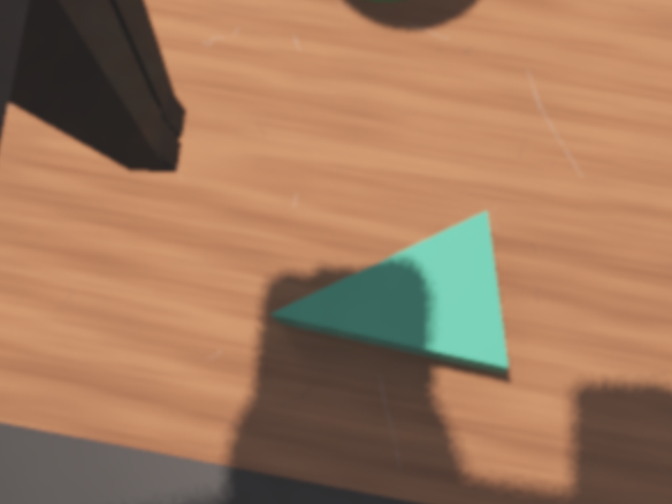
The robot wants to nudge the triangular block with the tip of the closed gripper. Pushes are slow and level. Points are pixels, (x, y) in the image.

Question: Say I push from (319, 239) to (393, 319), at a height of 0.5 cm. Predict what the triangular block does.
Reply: It slides, and turns counterclockwise by about 35° (seen from above).
